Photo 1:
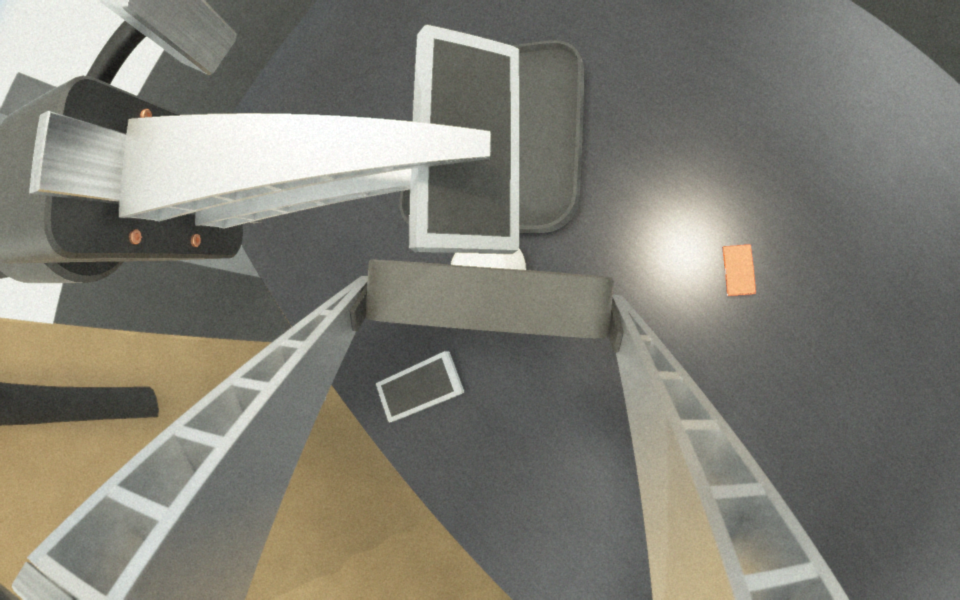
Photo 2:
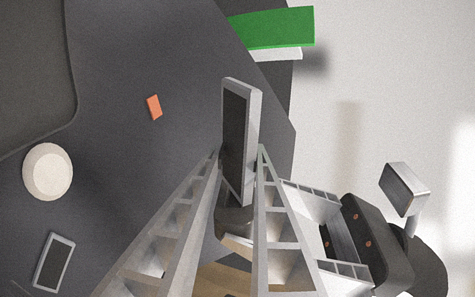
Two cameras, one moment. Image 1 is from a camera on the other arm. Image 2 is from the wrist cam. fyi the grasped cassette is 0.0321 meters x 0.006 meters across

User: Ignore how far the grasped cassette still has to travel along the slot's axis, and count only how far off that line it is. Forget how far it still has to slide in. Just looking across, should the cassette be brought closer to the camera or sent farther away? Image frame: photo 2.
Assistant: farther away
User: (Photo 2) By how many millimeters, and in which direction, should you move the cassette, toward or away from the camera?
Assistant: 6.3 mm away from the camera
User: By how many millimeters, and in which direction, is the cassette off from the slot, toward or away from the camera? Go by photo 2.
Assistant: 6.3 mm toward the camera
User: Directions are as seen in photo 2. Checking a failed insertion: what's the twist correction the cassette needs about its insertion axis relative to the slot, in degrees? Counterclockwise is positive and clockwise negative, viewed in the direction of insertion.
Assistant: -31.6°
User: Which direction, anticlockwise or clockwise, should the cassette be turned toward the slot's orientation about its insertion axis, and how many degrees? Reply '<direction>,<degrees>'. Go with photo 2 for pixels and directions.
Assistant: clockwise,31.6
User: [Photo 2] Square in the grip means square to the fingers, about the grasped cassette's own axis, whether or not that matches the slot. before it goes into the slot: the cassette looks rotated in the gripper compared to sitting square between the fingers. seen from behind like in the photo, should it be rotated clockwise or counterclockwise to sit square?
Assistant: clockwise
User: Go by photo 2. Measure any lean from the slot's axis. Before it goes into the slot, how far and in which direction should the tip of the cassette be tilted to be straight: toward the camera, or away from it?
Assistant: 3.5° toward the camera
